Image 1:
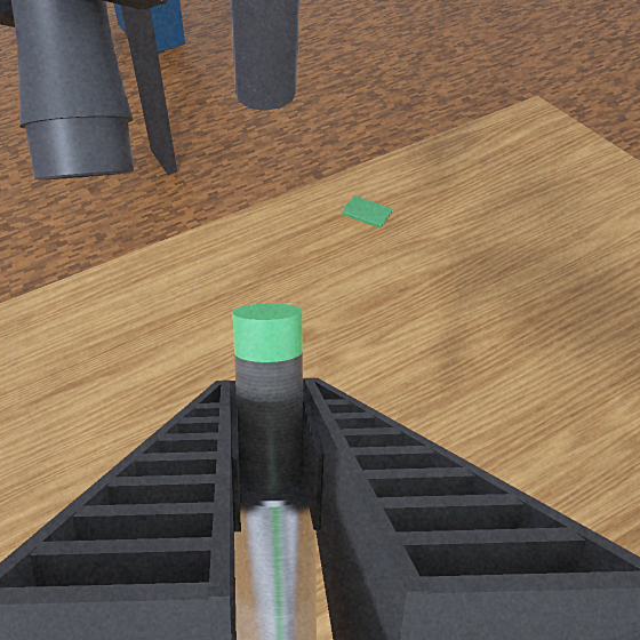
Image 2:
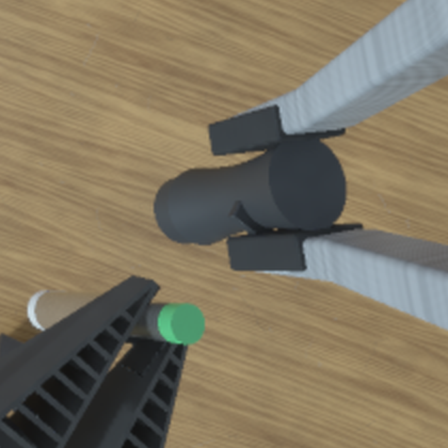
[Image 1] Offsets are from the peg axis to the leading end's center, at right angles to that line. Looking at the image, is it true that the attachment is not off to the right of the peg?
Yes
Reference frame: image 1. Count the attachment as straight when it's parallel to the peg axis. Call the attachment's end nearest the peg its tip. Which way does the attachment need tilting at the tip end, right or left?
Left
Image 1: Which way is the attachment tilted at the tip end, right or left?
Right
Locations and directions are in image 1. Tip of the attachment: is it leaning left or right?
Right.
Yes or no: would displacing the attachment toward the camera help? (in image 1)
Yes
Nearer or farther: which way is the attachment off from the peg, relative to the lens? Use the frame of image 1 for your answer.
Farther
